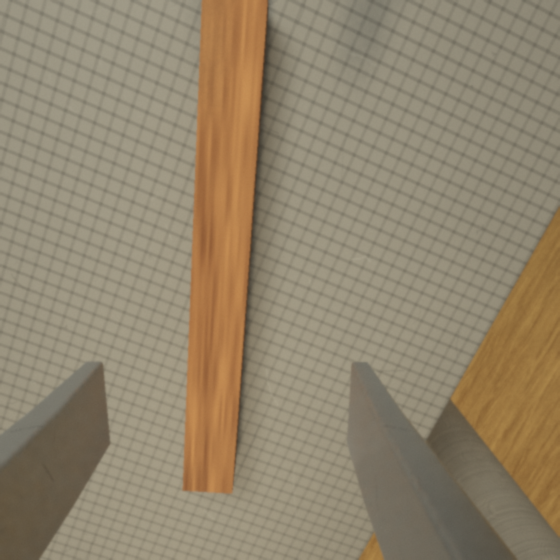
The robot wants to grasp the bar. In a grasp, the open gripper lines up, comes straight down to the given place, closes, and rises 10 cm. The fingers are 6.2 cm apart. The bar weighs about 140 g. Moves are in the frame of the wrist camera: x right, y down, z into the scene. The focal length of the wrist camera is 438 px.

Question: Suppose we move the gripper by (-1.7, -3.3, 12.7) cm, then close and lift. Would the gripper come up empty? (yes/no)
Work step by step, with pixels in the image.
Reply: Open fingertips: (168, 277) and (282, 278)
Their height above the table: 2.2 cm
Way in: clear.
The fingers overlap it by 0.7 cm from their tips.
Width at the pads: 3.0 cm
Once gripped, the pads press on it head-on.
Weight: about 140 g
Center of mass: (222, 270), 0.3 cm horizontally from the middle of where it's gripped
The pads can hold that.
Answer: no

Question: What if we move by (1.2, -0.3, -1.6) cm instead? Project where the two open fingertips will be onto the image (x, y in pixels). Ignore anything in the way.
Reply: (130, 411) and (413, 411)

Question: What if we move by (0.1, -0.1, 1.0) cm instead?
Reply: (124, 391) and (347, 391)

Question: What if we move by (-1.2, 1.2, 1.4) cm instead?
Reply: (86, 432) and (301, 431)

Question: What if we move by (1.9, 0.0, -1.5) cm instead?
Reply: (167, 424) and (446, 423)

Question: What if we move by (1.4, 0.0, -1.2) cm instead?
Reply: (149, 419) and (418, 418)

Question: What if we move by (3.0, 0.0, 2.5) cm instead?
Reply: (236, 381) and (433, 382)

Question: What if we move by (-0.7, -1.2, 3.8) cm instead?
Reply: (130, 336) and (311, 337)
